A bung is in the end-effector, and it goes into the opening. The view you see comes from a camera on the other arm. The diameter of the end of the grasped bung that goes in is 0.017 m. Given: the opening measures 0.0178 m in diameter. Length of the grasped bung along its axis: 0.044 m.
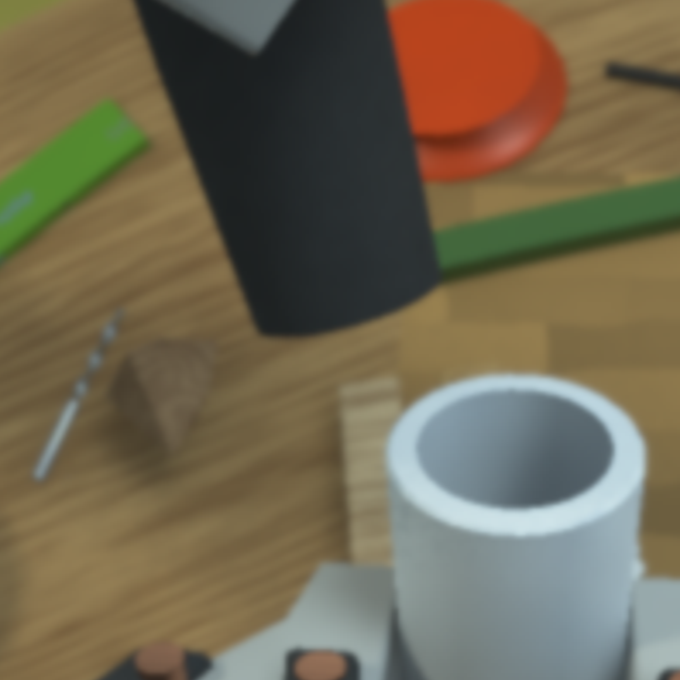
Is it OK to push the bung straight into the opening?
No. Tilt the bung's back end 11.8° to the right and 13.5° toward the viewer, pivoting on its tip. Move the bung 13 mm to the right and 6 mm away from the viewer. Then slide it straight in.
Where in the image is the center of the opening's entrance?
(515, 445)
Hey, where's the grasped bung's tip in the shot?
(348, 300)
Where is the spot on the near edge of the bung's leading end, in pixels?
(337, 331)
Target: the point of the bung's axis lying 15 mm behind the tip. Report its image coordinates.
(293, 112)
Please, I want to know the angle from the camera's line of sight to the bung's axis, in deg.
74.4°
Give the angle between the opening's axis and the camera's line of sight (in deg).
52.5°
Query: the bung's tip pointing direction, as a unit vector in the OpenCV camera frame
[0.24, 0.82, 0.51]
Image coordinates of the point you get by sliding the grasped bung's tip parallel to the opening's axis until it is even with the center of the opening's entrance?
(365, 493)
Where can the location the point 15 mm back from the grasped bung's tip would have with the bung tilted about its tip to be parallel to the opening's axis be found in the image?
(332, 117)
